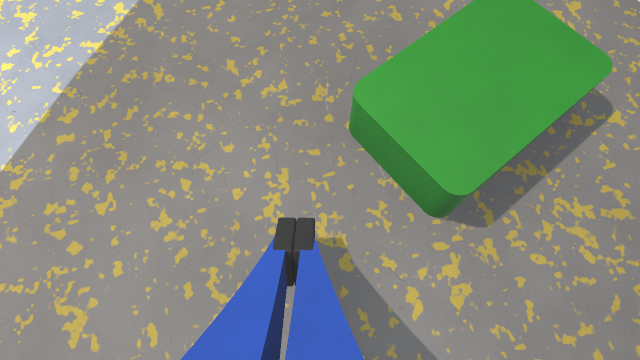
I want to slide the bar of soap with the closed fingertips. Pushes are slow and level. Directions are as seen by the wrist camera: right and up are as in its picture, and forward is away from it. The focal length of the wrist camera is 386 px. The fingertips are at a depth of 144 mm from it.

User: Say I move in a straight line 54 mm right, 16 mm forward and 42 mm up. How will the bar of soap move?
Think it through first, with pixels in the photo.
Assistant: The push goes from (297, 234) to (429, 129).
In the photo, it goes mostly right.
The center of mass is at (472, 96).
The push's line passes through the center of mass.
Pushing right, through the center of mass, slides it with almost no turn.
Answer: It slides along with almost no turn.

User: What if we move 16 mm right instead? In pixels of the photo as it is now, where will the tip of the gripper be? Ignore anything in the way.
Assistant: (340, 234)

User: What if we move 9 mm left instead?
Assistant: (271, 234)

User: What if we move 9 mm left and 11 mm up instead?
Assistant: (274, 204)

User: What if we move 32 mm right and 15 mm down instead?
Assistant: (383, 275)

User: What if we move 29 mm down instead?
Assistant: (297, 312)
